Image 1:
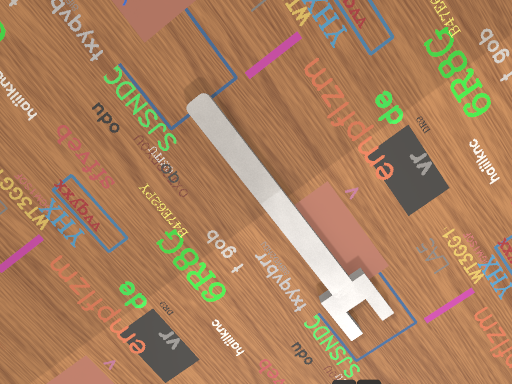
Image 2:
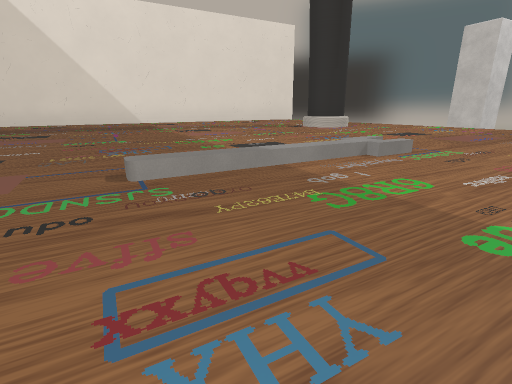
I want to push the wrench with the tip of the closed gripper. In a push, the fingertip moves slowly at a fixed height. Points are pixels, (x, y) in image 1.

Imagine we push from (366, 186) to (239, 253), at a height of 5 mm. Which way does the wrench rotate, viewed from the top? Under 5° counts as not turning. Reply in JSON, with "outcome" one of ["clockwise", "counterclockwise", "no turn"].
{"outcome": "counterclockwise"}
